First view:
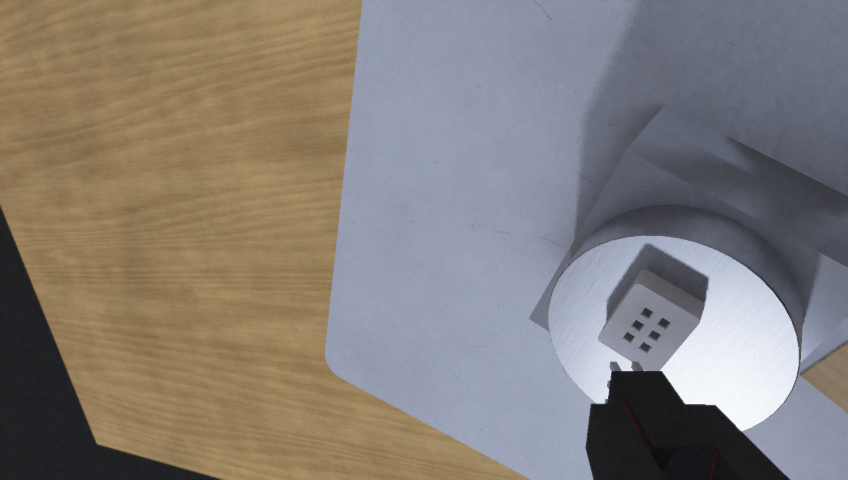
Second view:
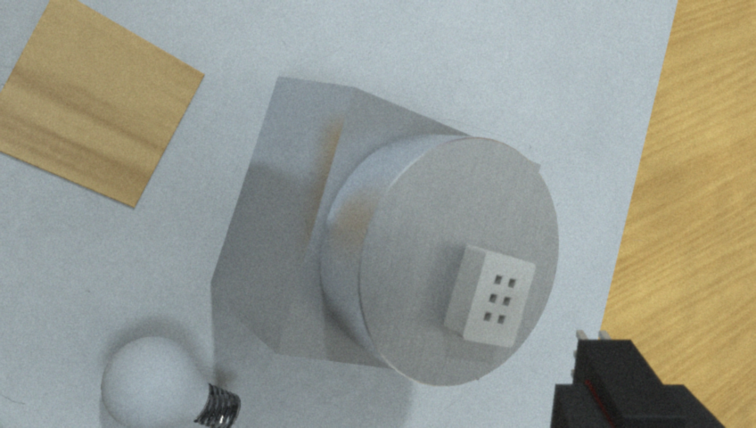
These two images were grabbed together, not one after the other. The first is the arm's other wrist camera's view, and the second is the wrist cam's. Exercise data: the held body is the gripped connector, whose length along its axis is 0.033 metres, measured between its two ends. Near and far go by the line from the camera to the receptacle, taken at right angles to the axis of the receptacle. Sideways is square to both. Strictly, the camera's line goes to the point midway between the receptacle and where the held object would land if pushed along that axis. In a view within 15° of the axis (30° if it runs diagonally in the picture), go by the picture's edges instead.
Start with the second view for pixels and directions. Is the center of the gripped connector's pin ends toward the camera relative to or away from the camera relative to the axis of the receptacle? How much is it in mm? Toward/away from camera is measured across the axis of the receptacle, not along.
1.7 mm away

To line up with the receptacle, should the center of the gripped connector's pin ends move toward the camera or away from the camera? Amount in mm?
1.7 mm toward

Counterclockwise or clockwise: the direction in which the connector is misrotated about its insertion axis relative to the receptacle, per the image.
counterclockwise

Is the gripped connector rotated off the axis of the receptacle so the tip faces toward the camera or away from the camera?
away

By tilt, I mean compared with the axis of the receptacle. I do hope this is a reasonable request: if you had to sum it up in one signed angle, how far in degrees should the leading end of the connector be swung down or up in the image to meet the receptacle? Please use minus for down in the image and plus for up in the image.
-22°

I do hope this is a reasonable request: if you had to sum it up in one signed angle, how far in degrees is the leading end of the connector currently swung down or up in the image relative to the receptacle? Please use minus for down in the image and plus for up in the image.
+22°
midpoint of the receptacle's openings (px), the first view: [645, 330]
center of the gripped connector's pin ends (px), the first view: [621, 383]
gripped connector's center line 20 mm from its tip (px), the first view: [652, 437]
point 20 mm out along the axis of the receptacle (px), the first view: [627, 372]
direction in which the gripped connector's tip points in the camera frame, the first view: [-0.01, -0.33, 0.94]
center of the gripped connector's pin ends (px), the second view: [587, 352]
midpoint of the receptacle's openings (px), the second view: [500, 300]
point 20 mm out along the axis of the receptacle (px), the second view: [557, 322]
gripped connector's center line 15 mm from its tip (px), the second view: [611, 392]
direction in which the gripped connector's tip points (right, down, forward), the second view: [-0.01, -0.33, 0.94]
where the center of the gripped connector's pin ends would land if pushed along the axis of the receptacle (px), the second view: [499, 315]
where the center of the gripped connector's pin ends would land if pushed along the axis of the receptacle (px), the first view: [649, 318]

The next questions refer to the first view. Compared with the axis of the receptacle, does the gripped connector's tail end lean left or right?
right
